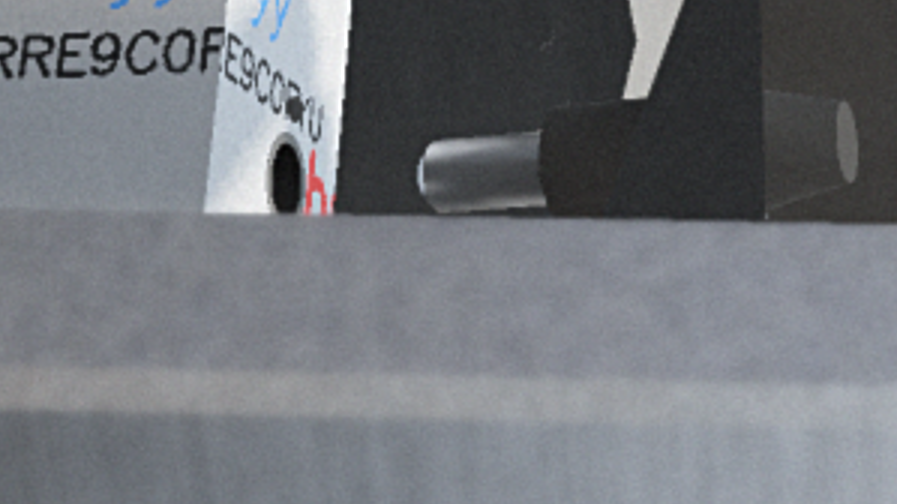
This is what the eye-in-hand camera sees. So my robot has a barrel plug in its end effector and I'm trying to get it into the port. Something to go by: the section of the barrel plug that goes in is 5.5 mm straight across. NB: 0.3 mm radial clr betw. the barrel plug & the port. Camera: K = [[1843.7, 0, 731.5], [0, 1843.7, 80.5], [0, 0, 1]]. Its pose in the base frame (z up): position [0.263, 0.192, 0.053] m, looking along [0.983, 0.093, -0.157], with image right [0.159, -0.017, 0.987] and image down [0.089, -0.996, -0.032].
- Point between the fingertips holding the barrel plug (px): (728, 121)
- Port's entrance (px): (286, 182)
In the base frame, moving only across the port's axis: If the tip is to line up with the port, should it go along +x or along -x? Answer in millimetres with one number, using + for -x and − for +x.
0.1
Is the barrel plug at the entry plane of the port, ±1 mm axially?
No
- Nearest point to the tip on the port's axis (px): (429, 178)
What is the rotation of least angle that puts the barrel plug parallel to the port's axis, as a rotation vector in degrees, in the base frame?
[3, 9, 0]
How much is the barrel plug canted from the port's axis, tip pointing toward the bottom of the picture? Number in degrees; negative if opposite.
3.1
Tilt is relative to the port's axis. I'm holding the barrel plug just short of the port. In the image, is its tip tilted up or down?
Down
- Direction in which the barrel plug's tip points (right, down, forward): [-0.95, 0.09, 0.30]
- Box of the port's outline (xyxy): [270, 142, 301, 221]
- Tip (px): (430, 177)
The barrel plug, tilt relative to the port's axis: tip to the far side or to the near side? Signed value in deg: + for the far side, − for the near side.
8.8
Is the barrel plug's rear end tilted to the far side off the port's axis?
No
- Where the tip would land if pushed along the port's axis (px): (286, 181)
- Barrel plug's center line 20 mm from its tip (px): (677, 156)
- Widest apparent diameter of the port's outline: 78 px
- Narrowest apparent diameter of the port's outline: 31 px
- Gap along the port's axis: 11.5 mm
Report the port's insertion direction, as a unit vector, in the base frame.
[0.00, 0.00, -1.00]
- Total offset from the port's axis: 0.1 mm
